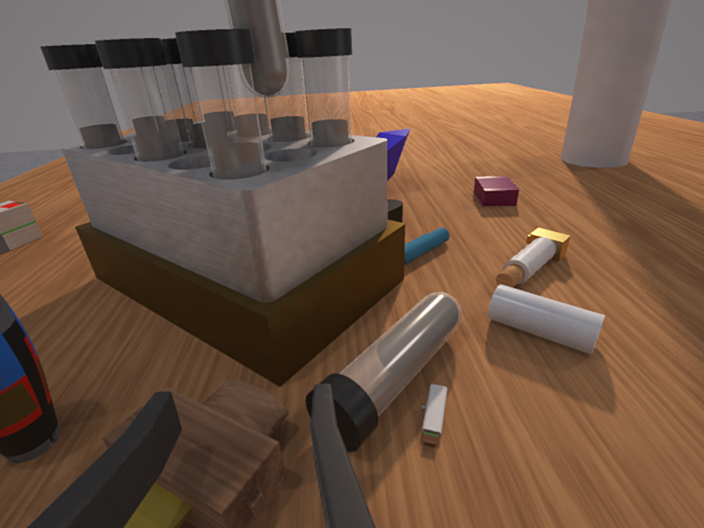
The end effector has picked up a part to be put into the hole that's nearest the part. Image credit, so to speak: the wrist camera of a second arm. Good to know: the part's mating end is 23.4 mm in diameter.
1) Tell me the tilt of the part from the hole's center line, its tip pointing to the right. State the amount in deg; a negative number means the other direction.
3
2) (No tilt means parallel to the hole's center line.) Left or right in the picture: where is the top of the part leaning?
Left
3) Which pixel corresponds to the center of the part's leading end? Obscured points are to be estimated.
[270, 97]
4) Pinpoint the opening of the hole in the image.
[290, 154]
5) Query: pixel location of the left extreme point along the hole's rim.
[263, 156]
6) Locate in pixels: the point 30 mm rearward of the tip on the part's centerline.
[256, 22]
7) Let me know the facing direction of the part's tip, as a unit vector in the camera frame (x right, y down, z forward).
[0.11, 0.86, 0.50]
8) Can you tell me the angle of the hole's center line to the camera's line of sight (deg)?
77°
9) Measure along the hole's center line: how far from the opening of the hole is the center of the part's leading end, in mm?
27 mm
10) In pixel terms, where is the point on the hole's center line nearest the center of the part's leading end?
[283, 96]
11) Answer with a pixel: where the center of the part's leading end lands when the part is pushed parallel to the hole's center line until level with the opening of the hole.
[278, 155]
